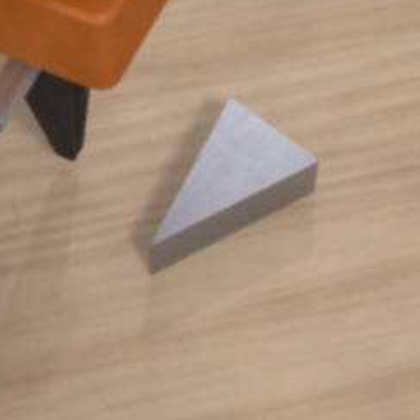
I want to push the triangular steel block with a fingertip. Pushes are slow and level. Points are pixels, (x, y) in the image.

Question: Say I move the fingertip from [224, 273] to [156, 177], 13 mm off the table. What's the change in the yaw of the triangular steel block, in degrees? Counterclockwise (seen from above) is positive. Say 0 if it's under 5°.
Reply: -48
